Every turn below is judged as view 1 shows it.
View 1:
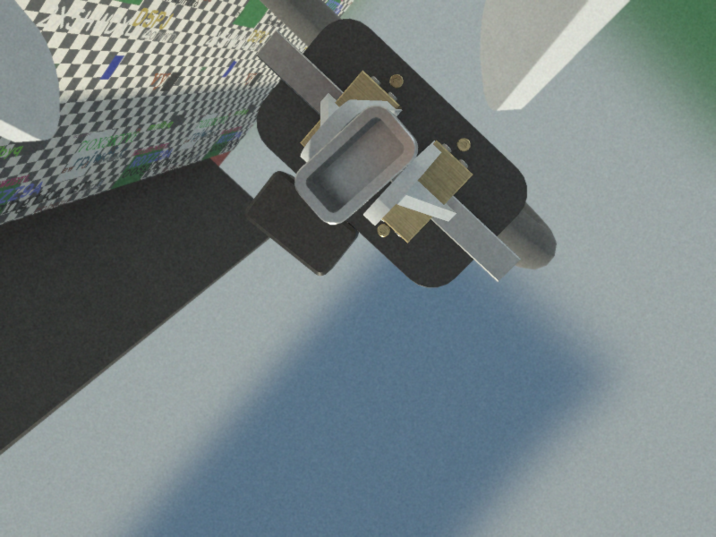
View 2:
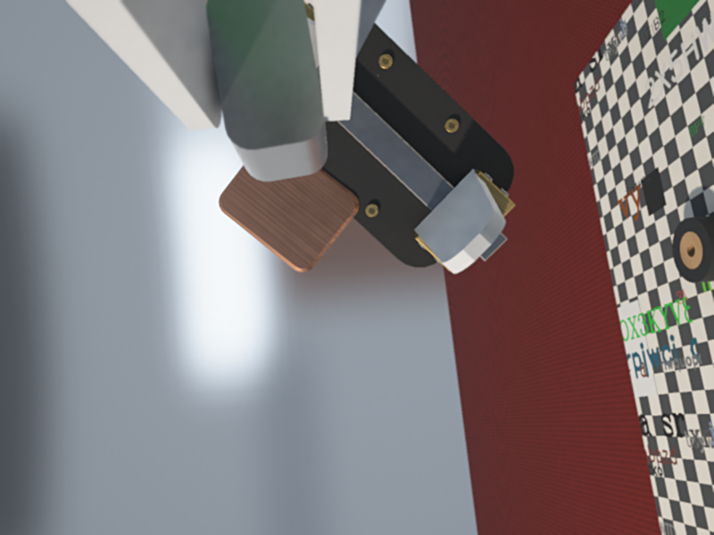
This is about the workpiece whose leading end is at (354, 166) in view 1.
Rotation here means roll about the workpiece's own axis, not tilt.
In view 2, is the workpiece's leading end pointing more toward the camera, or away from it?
Away
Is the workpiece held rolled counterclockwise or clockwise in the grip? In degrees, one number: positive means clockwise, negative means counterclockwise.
+6
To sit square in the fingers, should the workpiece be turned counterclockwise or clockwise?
Counterclockwise
